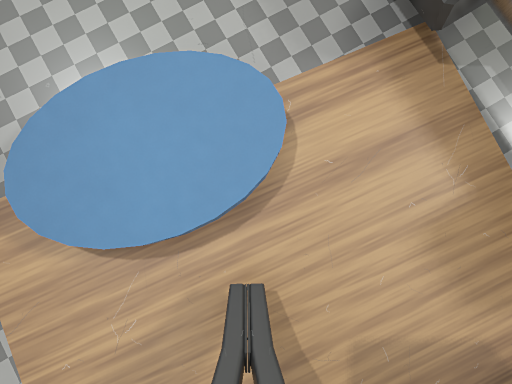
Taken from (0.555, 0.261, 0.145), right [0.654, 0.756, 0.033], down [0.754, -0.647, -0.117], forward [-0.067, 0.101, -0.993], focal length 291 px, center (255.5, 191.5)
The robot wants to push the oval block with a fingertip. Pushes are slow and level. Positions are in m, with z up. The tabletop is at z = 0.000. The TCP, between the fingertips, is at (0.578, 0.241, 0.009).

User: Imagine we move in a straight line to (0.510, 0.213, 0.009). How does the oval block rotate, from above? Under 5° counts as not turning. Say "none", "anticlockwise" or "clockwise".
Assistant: clockwise

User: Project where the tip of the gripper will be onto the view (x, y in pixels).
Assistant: (102, 220)

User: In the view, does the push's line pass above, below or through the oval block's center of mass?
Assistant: Below it

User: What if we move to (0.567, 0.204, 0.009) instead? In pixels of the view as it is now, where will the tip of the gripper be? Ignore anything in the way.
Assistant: (167, 332)

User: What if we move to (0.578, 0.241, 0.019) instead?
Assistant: (247, 300)
